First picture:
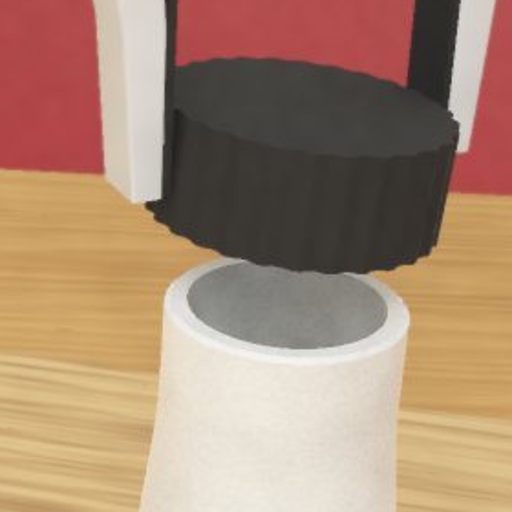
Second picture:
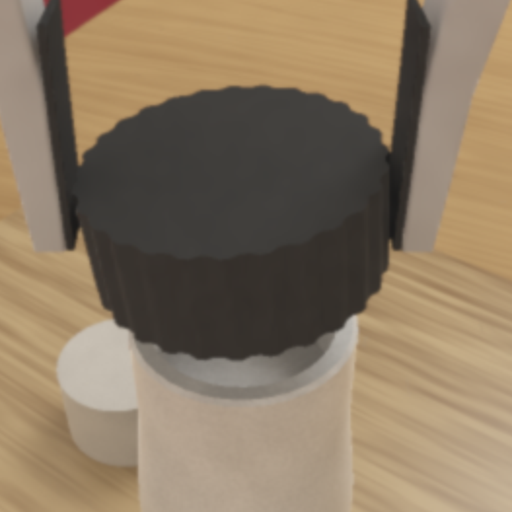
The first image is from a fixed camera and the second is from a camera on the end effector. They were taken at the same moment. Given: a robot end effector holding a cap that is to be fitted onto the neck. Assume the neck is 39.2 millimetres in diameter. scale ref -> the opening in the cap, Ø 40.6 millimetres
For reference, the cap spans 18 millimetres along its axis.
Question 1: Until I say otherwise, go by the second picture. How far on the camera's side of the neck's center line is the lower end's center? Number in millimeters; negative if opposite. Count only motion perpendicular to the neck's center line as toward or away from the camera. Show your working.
The second picture: lower end at (240, 255), neck at (242, 317)
The first picture: lower end at (290, 214), neck at (287, 302)
Let g be the gap along the axis, d the offset away from the second picture's camera, and s the offset to the right in the second picture
s ≈ -0.1 mm
In the second picture it looks 9.7 mm out along the axis: 0.74 g + 0.67 d = 9.7
In the first picture it looks 13.8 mm out along the axis: 0.9 g - 0.37 d - 0.22 s = 13.8
Solving: g = 14.6 mm, d = -1.7 mm
So: +1.7
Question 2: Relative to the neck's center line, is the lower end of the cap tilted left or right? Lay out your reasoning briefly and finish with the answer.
Lower end at (240, 255)
10 mm back along its center line: (234, 203)
If it were straight, that would be at (239, 203)
The difference has a component of 5.4 px left
At about 6.67 px/mm, that's 5.4 / 6.67 = 0.8 mm
Its rear end leans asin(0.8 / 10) = 5° that way, so its lower end points right
So: right
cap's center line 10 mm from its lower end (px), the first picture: (300, 153)
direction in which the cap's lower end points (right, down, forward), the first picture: [-0.12, 0.89, 0.45]
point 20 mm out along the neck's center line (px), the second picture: (240, 222)
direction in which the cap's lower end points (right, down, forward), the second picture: [0.10, 0.75, 0.65]
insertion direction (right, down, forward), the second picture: [0.02, 0.75, 0.66]
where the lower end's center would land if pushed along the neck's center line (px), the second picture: (242, 324)
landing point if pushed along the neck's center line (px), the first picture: (282, 298)
